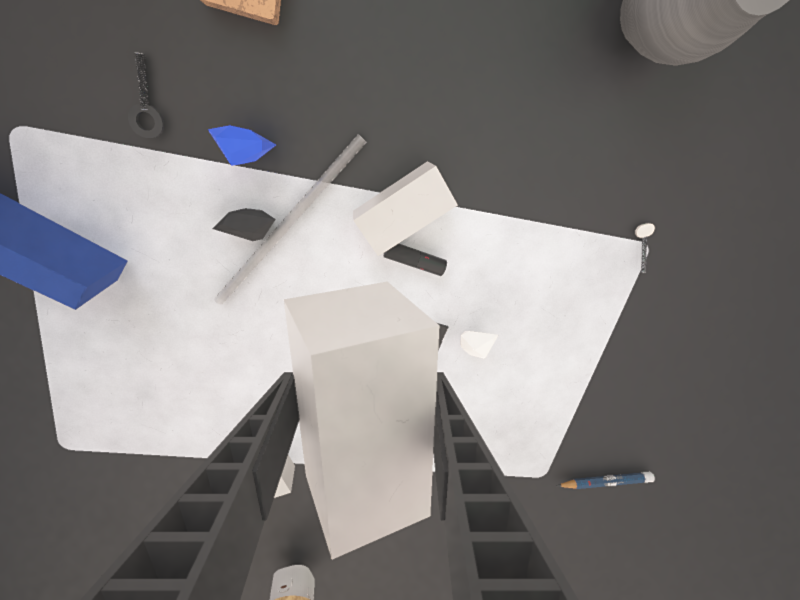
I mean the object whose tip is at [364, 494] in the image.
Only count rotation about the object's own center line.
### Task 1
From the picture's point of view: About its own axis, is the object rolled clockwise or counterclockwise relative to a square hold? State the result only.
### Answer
counterclockwise
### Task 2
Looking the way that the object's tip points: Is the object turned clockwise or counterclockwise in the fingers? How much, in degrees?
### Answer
counterclockwise, 25.0°
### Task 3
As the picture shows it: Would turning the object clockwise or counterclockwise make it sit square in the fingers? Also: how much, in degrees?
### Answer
clockwise, 25.0°
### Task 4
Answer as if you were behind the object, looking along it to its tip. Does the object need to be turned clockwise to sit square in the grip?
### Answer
yes
